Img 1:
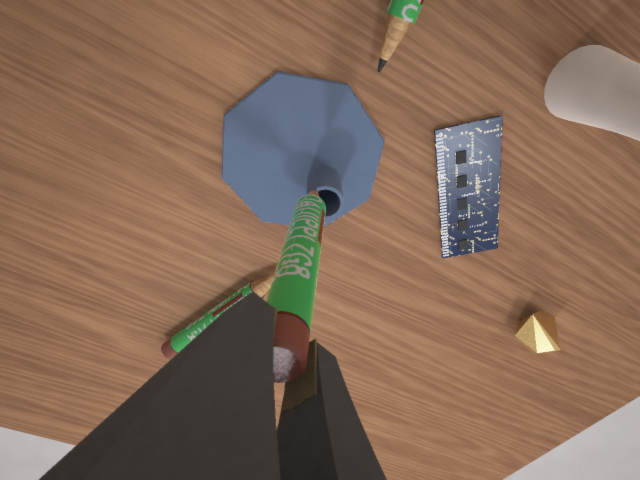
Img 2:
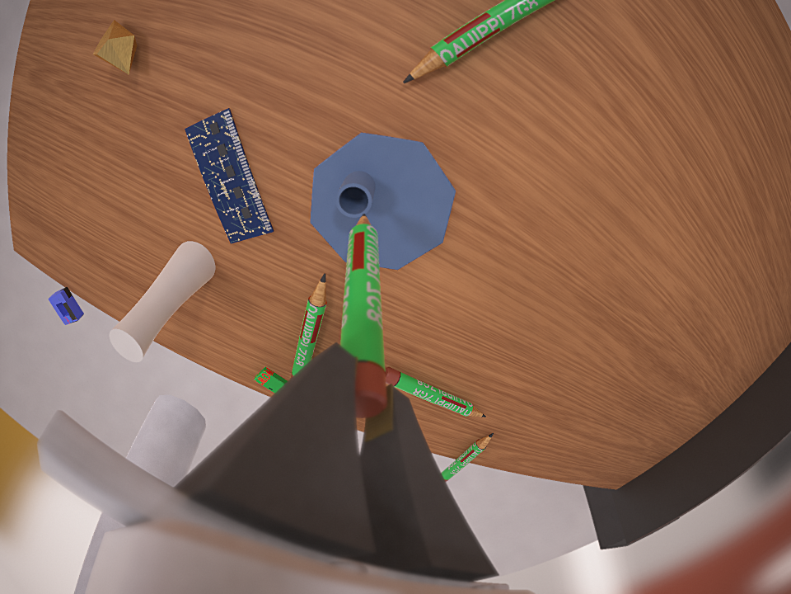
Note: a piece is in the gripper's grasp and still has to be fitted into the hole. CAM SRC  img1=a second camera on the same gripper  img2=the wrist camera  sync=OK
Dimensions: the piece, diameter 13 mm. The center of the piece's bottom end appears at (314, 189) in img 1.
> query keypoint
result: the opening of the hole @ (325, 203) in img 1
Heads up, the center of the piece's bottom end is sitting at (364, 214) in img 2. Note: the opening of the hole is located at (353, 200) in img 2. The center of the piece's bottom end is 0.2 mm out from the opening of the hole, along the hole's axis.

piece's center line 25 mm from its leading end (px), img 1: (310, 211)
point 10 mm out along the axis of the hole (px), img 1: (325, 213)
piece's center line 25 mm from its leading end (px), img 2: (363, 239)
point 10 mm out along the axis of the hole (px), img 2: (350, 207)
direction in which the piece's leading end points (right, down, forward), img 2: [-0.07, -0.64, 0.77]
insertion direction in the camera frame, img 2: [0.02, -0.57, 0.82]
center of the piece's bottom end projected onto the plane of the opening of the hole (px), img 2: (364, 214)
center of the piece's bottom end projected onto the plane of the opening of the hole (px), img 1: (314, 189)

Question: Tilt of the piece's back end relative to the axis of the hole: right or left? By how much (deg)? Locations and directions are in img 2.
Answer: 6° right

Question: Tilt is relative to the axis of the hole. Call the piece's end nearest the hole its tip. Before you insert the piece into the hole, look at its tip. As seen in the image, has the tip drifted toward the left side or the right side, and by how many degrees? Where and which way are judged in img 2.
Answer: The left side, 6 degrees

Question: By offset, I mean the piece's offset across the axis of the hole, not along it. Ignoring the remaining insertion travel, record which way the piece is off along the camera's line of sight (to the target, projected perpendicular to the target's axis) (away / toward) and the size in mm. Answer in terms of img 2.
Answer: Away, 5 mm

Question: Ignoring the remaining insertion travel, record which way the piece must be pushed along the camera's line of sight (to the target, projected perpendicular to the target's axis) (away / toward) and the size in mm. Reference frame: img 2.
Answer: Toward, 5 mm

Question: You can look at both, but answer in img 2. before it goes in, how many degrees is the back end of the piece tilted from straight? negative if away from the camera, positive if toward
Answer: -3°

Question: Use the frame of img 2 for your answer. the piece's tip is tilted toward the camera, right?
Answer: yes

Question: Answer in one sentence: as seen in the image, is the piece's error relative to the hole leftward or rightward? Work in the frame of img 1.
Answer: Its error is leftward.
